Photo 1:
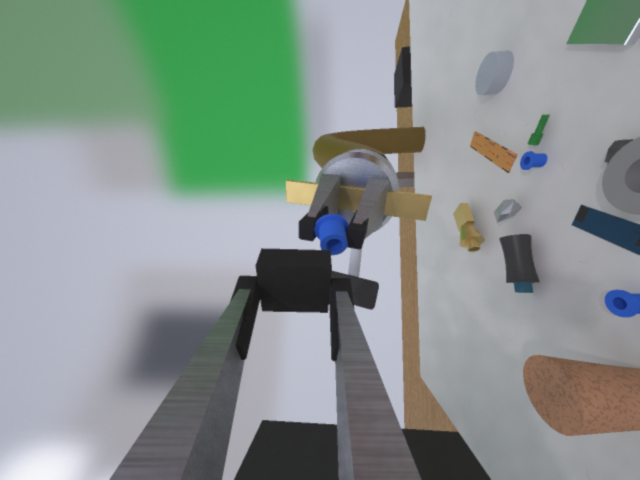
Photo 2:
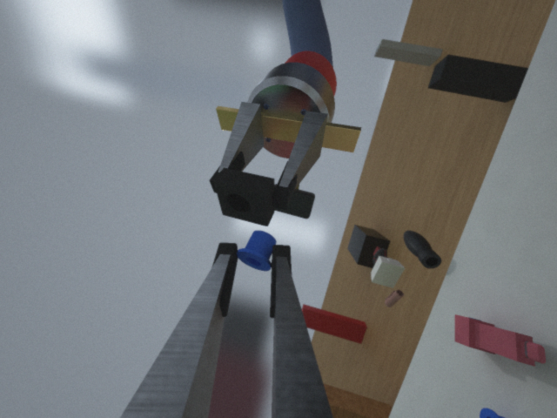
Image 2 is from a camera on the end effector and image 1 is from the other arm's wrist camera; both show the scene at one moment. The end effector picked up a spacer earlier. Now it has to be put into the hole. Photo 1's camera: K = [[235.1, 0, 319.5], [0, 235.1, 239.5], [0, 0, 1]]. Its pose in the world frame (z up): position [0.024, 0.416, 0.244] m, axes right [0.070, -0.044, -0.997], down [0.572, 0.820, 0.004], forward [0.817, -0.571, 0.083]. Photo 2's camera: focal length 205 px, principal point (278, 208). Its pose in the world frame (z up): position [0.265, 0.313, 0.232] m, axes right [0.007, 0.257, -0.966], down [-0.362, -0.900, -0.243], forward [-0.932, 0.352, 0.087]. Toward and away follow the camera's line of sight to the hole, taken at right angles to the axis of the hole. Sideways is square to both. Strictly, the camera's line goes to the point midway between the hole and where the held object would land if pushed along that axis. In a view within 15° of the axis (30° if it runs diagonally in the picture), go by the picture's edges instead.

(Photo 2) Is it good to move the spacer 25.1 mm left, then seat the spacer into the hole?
No. Tilt the spacer's tail end 7 degrees to the near side, pivoting on its leading end. Then make that move, and guide it straight in.
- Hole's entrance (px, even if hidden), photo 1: (292, 270)
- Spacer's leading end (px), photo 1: (333, 245)
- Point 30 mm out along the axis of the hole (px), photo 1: (296, 241)
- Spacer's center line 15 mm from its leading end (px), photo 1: (331, 229)
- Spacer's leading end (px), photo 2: (264, 237)
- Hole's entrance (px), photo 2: (237, 205)
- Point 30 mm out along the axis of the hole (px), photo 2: (214, 241)
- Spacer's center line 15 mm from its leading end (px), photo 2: (254, 259)
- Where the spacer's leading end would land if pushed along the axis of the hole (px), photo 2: (271, 223)
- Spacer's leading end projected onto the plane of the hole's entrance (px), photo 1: (335, 258)

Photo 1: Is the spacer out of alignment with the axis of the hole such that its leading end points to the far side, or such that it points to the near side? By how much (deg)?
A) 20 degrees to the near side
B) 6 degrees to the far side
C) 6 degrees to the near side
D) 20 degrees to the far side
B

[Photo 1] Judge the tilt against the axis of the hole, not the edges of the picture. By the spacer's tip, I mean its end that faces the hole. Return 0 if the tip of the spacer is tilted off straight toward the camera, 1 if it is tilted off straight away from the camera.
1
